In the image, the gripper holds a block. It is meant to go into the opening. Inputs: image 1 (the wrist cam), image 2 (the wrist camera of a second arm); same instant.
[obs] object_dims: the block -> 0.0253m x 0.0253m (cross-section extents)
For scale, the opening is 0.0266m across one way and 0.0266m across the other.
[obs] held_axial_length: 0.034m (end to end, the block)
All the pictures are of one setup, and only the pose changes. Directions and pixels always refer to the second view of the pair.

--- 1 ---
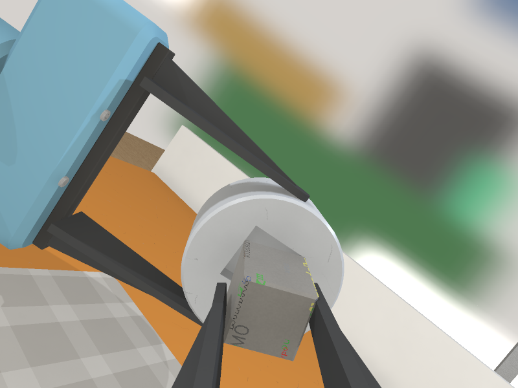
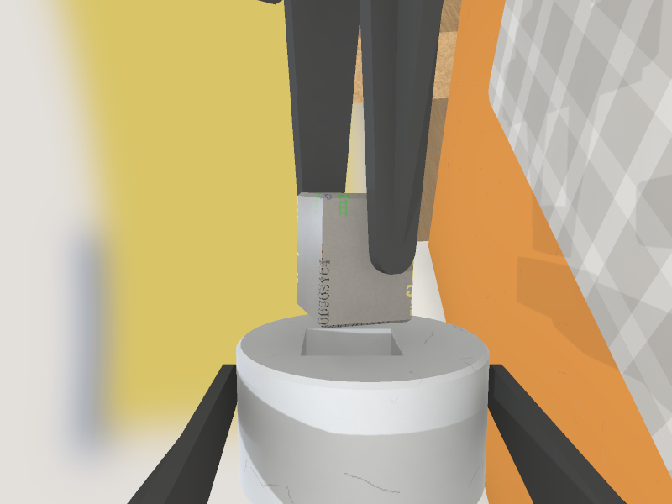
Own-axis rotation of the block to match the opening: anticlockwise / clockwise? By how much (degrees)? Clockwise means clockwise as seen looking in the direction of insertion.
Clockwise, 18.0°
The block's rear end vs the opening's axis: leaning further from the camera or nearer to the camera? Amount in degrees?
Nearer, 1.3°
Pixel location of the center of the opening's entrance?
[350, 341]
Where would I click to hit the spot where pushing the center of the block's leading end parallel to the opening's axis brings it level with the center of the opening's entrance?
[350, 340]
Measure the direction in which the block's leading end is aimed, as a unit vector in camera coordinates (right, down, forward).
[-0.02, 0.99, 0.13]

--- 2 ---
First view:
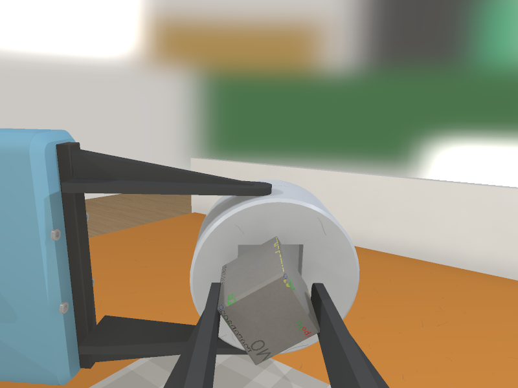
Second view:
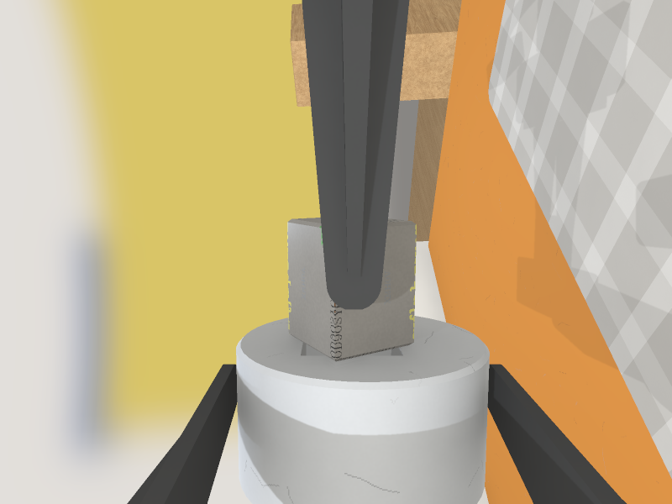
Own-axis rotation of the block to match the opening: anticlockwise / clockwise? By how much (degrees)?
Clockwise, 31.5°
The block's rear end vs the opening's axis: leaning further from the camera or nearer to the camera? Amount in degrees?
Nearer, 2.1°
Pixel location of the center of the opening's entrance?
[350, 341]
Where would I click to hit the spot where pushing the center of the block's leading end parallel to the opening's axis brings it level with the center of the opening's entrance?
[349, 343]
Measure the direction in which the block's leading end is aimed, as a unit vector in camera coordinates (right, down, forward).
[0.00, 0.99, 0.15]

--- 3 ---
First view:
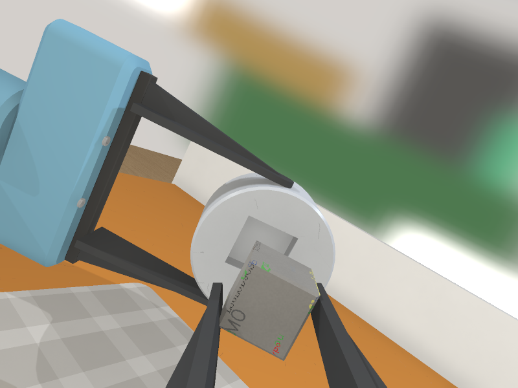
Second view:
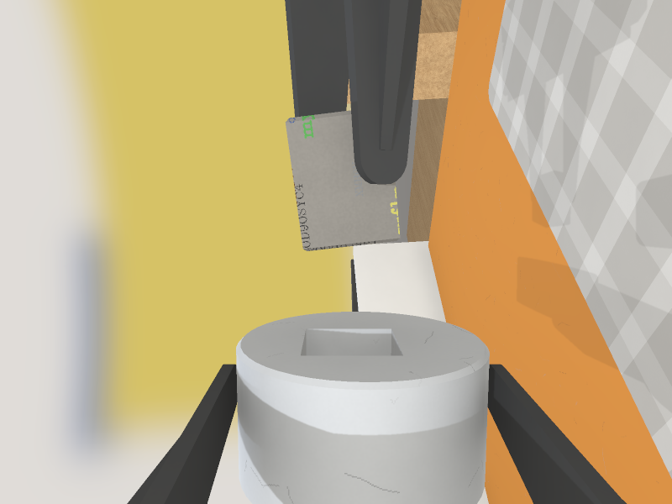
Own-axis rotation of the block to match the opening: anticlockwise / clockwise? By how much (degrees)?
Anticlockwise, 0.8°
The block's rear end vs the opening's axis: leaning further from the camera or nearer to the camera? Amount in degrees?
Nearer, 8.8°
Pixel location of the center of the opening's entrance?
[350, 341]
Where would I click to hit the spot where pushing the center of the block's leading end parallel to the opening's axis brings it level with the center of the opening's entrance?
[350, 338]
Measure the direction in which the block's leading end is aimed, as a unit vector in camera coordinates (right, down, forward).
[0.12, 0.96, 0.26]

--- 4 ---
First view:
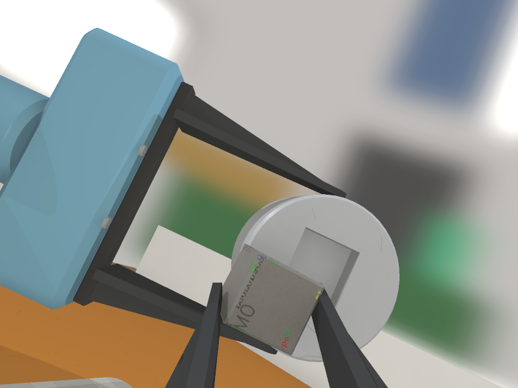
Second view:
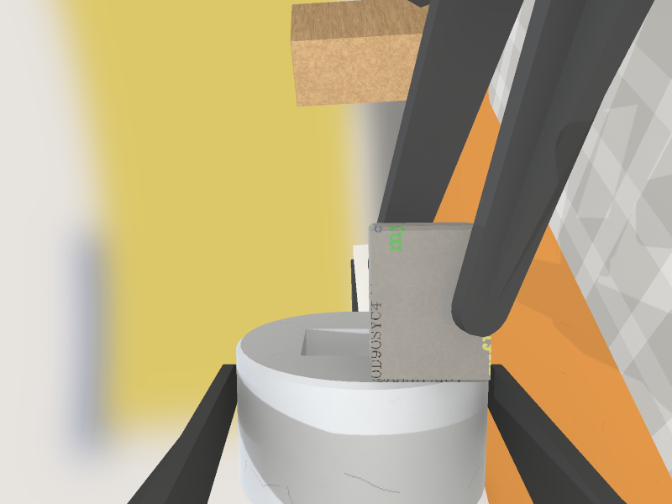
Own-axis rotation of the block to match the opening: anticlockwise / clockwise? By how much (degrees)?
Anticlockwise, 3.0°
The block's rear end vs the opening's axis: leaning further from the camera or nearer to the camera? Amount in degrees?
Further, 1.2°
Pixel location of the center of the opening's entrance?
[350, 341]
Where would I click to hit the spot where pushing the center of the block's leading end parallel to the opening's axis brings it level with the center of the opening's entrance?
[423, 367]
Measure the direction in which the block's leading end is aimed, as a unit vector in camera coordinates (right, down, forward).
[0.02, 1.00, 0.09]
